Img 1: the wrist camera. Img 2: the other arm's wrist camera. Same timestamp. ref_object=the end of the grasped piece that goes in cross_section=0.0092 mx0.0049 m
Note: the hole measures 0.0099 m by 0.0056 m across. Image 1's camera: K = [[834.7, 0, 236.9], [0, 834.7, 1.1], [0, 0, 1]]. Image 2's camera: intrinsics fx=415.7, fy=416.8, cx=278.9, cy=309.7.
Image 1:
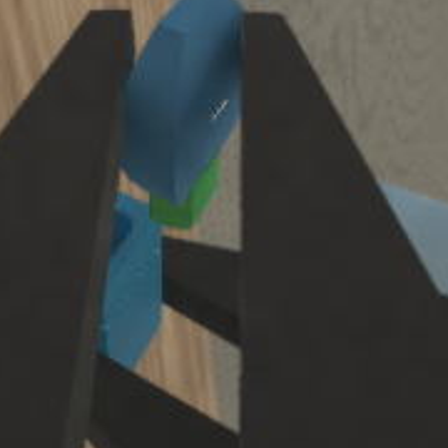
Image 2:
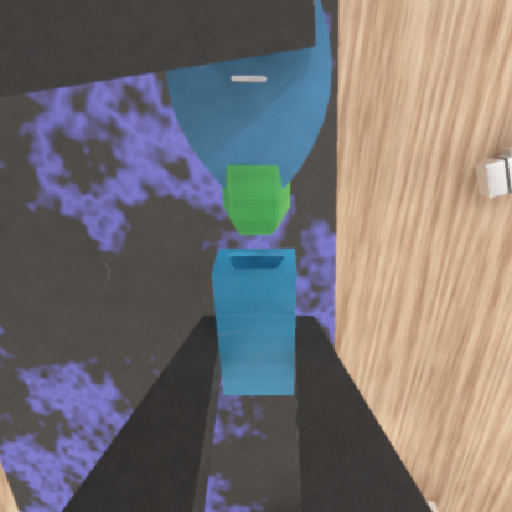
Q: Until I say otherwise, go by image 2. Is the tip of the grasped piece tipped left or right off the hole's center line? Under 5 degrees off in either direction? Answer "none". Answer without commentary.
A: none

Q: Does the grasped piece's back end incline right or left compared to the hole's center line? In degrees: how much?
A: 0 degrees

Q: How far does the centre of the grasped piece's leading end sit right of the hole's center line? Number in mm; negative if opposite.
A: 0

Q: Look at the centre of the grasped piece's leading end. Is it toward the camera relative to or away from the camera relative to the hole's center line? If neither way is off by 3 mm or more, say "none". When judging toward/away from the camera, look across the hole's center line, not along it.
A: Toward

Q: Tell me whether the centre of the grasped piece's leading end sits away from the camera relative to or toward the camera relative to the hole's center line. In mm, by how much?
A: Toward, 12 mm

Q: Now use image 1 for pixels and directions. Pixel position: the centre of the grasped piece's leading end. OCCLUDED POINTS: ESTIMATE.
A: x=186, y=212

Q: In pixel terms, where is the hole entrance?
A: x=100, y=234

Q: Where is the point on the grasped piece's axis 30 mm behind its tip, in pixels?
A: x=191, y=12

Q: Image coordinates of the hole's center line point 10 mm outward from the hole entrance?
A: x=97, y=183

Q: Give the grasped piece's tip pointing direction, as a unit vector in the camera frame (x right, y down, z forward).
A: [-0.05, 0.79, 0.61]

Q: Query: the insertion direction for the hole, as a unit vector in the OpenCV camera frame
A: [-0.05, 0.79, 0.61]

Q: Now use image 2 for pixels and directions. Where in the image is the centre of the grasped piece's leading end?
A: x=256, y=230

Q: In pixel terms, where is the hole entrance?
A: x=255, y=260

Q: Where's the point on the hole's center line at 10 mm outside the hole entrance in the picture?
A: x=253, y=204

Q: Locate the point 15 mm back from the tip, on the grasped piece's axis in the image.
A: x=252, y=110

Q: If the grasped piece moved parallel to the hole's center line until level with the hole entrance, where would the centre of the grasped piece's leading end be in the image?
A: x=258, y=295

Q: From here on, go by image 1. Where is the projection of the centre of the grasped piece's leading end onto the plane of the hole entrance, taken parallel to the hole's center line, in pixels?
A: x=185, y=265

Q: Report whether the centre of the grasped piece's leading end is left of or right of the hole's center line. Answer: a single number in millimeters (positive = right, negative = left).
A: 10

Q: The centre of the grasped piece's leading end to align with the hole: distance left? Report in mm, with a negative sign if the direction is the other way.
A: 10
